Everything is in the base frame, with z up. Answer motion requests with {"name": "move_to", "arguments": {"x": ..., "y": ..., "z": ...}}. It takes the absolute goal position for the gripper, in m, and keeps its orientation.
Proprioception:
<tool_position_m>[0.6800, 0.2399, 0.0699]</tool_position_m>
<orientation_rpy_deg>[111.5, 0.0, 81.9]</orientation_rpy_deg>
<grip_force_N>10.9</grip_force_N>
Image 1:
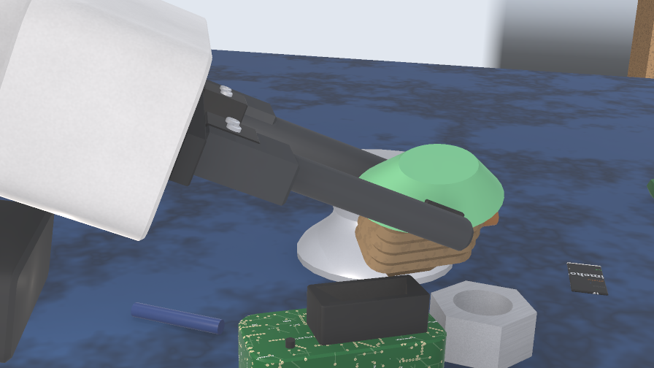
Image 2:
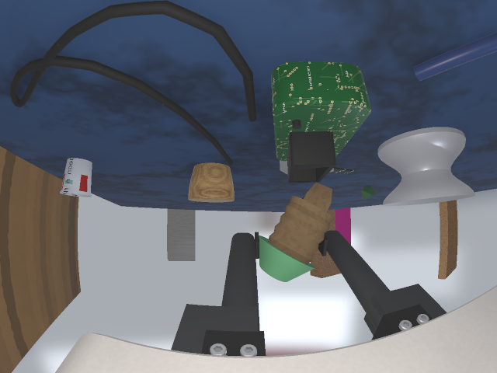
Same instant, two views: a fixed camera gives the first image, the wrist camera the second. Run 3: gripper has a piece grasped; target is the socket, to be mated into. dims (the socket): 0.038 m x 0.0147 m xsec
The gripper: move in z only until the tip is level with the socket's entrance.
{"name": "move_to", "arguments": {"x": 0.6800, "y": 0.2399, "z": 0.0651}}
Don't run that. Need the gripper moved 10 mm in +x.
{"name": "move_to", "arguments": {"x": 0.6900, "y": 0.2399, "z": 0.0699}}
